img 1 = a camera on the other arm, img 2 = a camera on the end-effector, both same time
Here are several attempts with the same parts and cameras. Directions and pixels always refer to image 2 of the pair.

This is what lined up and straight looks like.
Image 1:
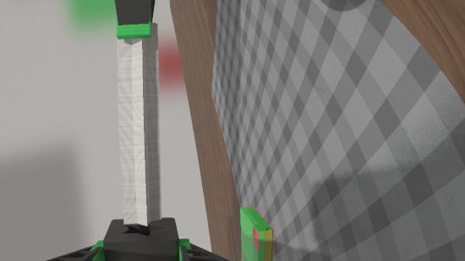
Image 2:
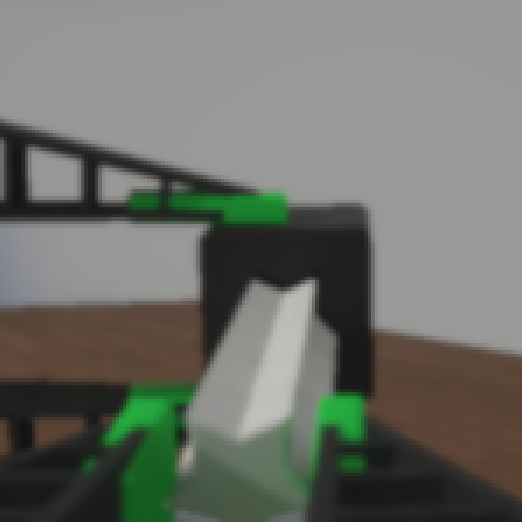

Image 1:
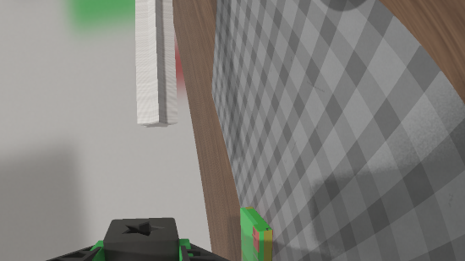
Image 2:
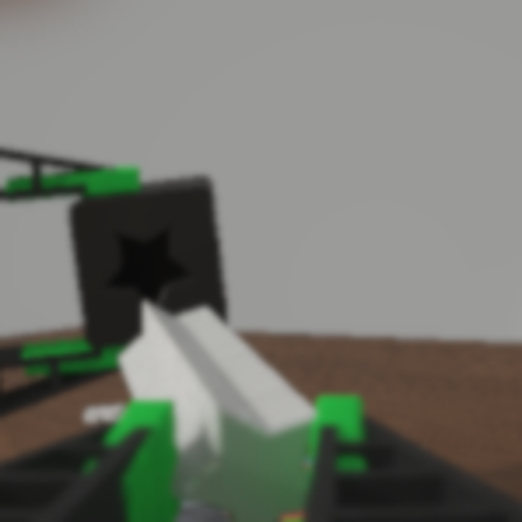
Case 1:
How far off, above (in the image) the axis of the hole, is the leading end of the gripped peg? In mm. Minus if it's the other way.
-9.0

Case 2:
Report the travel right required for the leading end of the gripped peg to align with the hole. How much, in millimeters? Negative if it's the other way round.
-7.0

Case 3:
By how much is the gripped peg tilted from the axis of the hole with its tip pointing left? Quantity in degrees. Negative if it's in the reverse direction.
8
